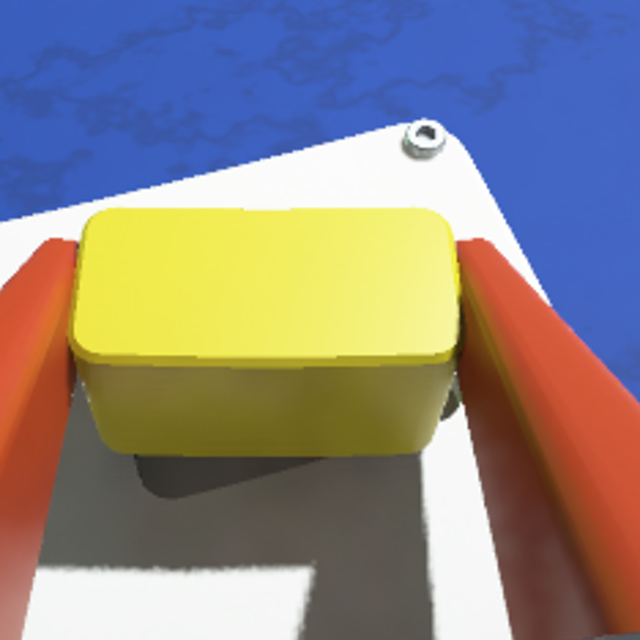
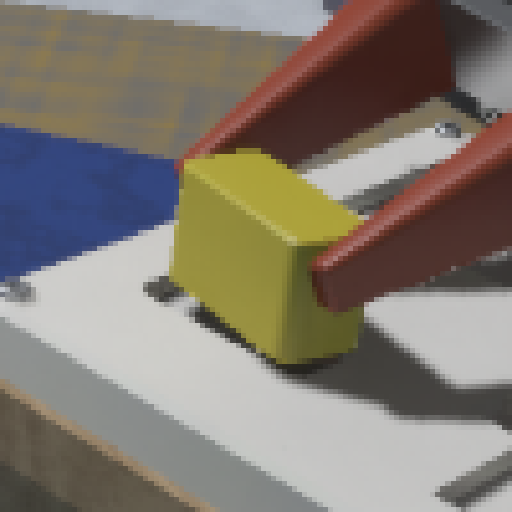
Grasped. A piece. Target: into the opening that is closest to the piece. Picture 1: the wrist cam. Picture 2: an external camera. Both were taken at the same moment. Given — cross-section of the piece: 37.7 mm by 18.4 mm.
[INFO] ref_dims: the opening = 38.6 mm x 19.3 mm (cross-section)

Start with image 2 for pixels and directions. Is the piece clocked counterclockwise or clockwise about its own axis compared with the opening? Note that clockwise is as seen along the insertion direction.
clockwise
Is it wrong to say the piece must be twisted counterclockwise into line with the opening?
No
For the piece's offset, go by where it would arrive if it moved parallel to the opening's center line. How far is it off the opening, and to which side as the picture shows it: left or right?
2.0 mm to the right
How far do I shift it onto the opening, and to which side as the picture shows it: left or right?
2.0 mm to the left
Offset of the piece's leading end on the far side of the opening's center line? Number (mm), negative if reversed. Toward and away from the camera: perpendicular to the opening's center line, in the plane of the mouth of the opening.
-1.5
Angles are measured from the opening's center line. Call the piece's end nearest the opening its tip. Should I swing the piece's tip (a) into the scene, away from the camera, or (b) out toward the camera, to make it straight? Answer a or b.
a
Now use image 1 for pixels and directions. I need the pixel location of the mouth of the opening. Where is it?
(288, 390)
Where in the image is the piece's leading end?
(267, 387)
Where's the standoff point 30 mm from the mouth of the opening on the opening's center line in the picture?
(279, 250)
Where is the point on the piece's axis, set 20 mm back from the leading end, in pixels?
(267, 297)
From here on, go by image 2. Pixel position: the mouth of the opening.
(248, 318)
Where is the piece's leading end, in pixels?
(260, 313)
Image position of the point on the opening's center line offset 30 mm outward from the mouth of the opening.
(277, 167)
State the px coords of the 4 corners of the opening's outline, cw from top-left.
(133, 287), (201, 261), (365, 349), (299, 379)
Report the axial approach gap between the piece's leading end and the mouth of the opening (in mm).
2.2 mm
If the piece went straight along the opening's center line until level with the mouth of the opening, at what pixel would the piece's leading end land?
(258, 324)
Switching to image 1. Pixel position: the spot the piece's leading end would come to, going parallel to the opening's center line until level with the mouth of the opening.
(267, 395)
